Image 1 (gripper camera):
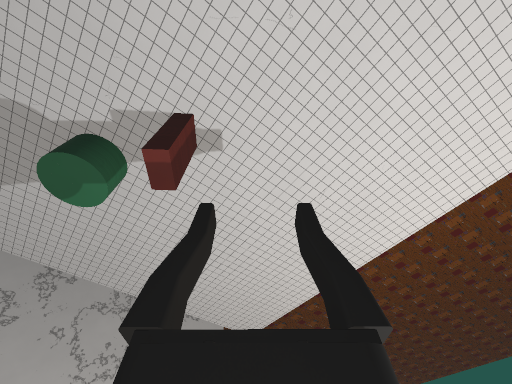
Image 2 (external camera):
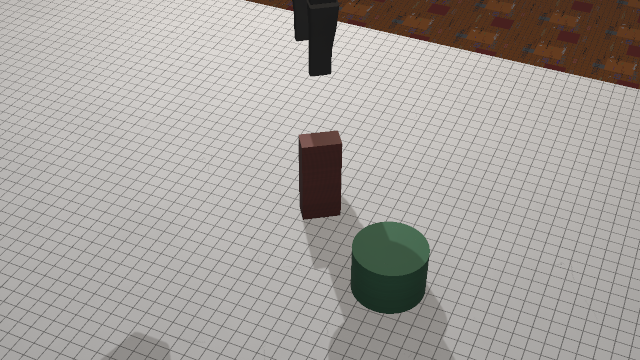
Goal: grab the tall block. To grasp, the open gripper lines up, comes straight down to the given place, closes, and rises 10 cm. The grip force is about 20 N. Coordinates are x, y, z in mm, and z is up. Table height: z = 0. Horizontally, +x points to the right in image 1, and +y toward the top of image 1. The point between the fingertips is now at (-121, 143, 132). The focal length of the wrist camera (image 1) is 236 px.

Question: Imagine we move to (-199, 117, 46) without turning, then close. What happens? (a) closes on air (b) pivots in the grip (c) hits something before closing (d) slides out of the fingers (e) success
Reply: a

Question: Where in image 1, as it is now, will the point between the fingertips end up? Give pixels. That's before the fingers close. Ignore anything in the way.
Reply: (181, 180)

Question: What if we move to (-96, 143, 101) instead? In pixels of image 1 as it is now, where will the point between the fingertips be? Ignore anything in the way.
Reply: (287, 188)

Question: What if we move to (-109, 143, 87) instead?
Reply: (269, 179)
